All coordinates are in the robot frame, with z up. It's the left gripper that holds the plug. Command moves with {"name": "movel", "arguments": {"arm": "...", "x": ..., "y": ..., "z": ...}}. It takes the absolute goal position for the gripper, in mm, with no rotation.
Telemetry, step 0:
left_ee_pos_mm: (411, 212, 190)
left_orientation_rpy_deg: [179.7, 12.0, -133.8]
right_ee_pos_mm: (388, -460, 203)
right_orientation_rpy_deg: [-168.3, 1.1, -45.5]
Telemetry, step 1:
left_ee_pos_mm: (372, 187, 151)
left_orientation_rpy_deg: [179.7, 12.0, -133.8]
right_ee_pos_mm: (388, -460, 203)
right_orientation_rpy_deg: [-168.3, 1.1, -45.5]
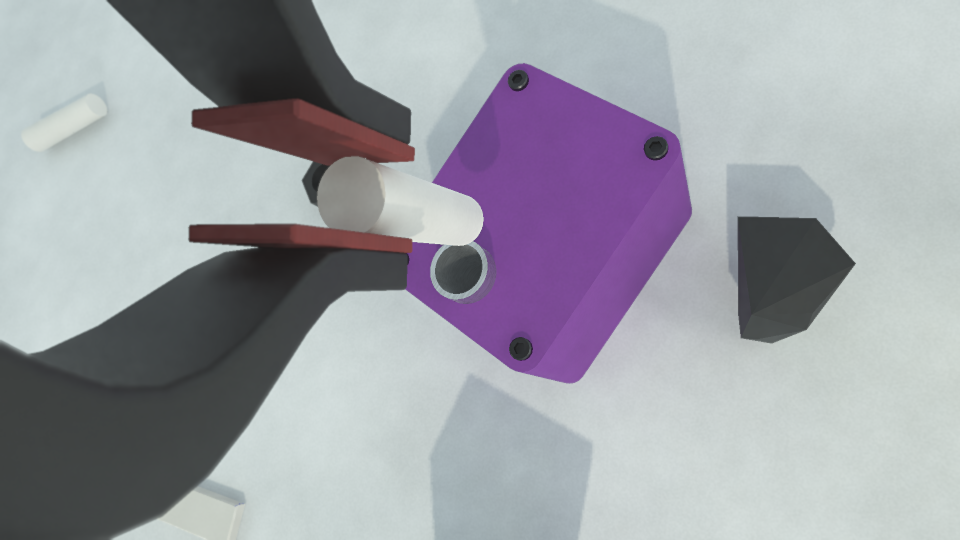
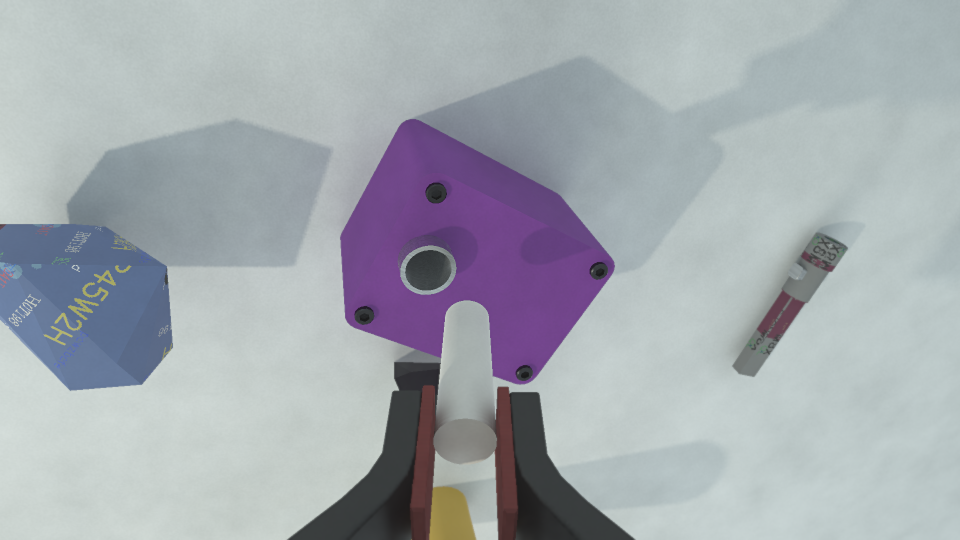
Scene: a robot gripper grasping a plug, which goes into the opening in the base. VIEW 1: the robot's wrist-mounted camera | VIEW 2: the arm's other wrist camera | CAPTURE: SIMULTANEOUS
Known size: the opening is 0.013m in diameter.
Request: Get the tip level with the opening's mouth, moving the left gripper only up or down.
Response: {"name": "movel", "arguments": {"arm": "left", "x": 372, "y": 187, "z": 135}}
